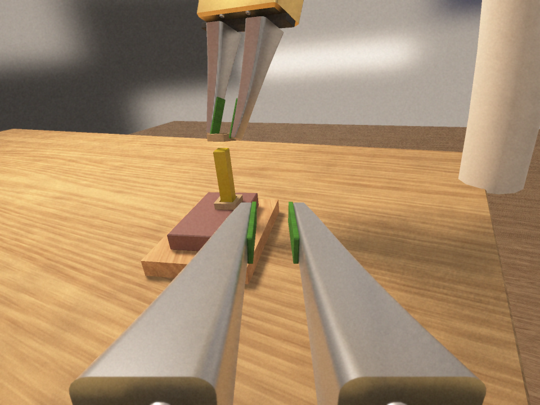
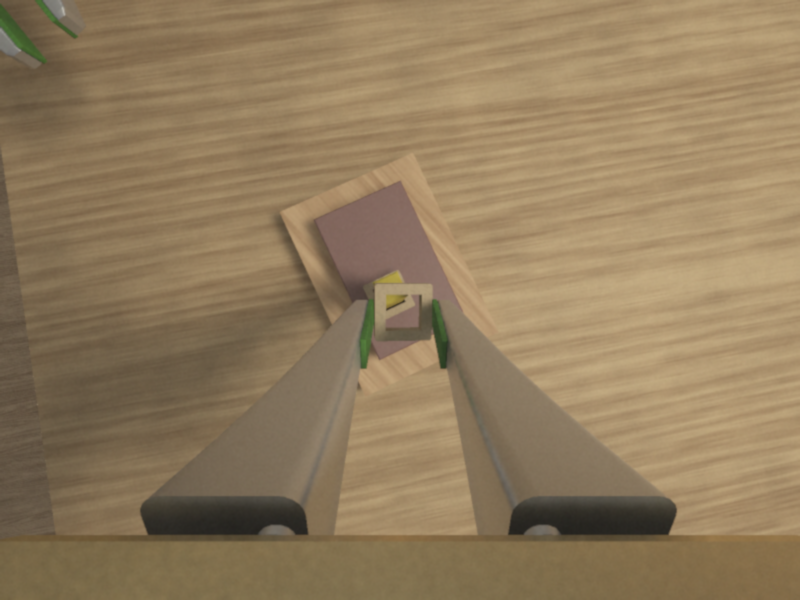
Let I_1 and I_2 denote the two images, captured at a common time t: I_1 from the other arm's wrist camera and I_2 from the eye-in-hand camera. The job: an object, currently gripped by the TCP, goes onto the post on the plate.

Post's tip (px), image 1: (221, 149)
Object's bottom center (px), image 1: (224, 140)
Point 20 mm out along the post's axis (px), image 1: (218, 129)
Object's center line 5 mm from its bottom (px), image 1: (223, 135)
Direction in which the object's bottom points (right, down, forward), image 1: [0.04, 0.97, 0.25]
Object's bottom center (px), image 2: (401, 310)
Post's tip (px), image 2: (390, 288)
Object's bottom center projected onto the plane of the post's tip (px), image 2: (401, 310)
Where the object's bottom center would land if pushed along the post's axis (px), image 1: (224, 146)
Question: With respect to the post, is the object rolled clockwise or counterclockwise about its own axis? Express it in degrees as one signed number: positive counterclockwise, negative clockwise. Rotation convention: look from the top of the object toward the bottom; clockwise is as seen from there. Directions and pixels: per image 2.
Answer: -25
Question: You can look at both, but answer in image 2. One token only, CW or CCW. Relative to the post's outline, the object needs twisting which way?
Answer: CCW
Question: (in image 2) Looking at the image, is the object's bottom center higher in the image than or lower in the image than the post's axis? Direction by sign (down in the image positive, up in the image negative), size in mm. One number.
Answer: 10.1
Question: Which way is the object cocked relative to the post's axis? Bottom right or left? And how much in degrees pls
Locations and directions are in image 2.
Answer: Left, 5 degrees
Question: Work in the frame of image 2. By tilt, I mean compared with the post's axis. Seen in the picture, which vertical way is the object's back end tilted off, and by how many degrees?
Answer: Down, 10°
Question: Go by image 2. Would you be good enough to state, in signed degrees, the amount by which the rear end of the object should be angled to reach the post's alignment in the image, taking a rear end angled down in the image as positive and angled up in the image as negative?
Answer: -10°
